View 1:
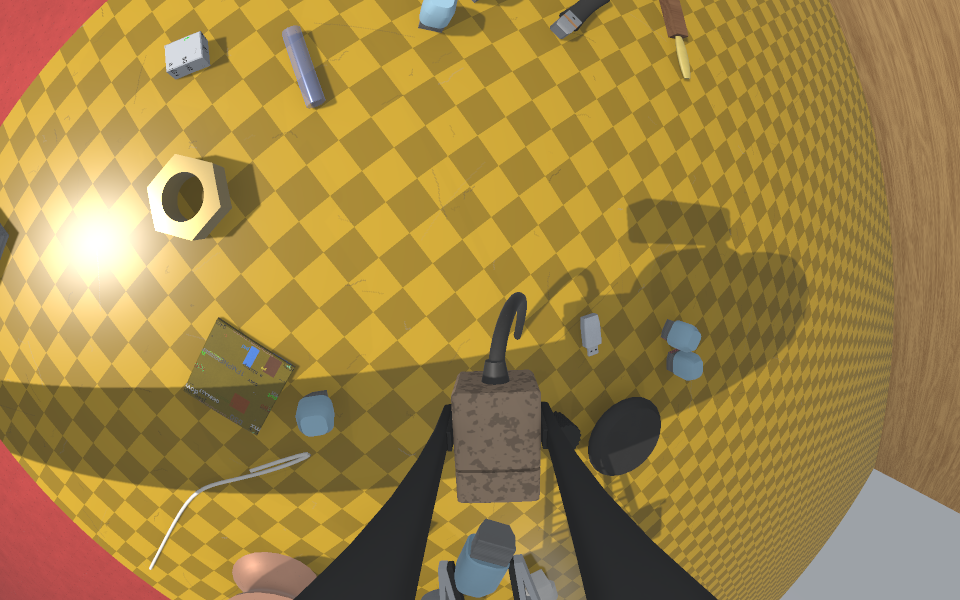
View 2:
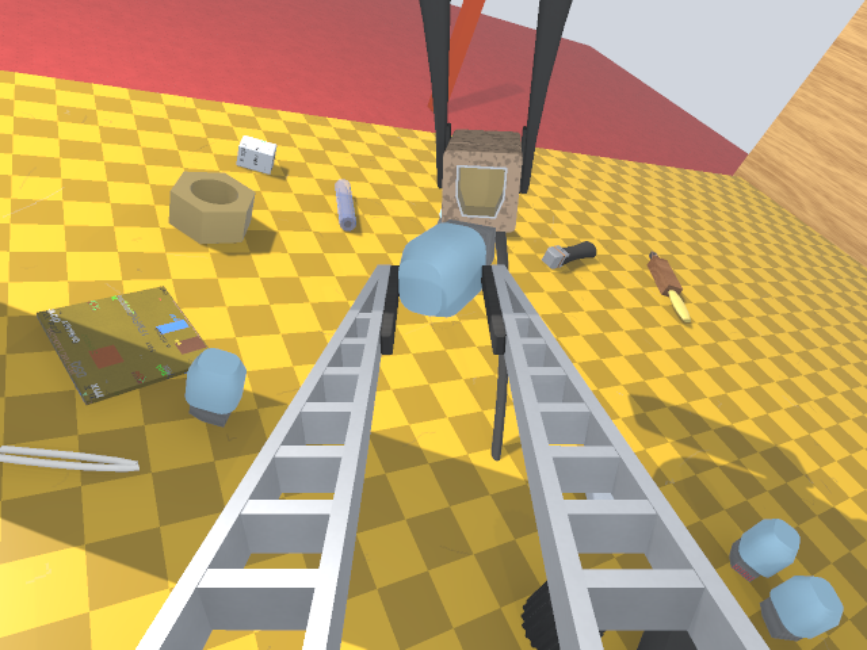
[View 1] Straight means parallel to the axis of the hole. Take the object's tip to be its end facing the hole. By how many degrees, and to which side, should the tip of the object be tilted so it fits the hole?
22° to the left

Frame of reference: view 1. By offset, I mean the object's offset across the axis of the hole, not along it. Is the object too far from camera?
Yes
